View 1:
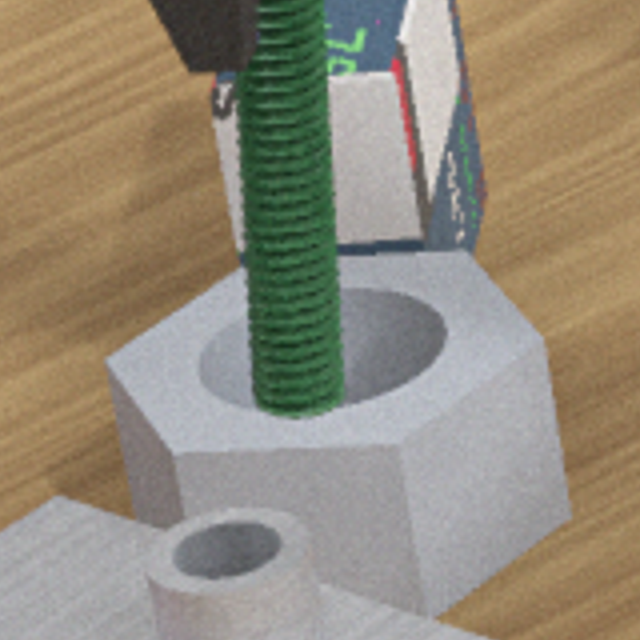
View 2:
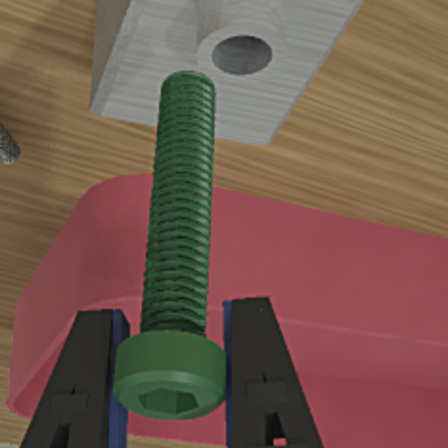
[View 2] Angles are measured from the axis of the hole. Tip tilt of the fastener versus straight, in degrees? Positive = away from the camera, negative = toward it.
+5°
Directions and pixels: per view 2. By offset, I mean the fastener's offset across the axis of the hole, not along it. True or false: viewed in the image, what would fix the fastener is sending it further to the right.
True
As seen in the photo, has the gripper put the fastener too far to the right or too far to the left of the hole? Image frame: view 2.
It has put it too far to the left.
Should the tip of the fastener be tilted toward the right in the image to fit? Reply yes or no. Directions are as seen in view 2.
no
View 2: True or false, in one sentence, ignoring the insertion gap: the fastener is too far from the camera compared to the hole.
False, it is not too far from the camera.
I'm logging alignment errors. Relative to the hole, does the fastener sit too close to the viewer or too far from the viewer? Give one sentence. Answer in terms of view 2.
It sits too close to the viewer.
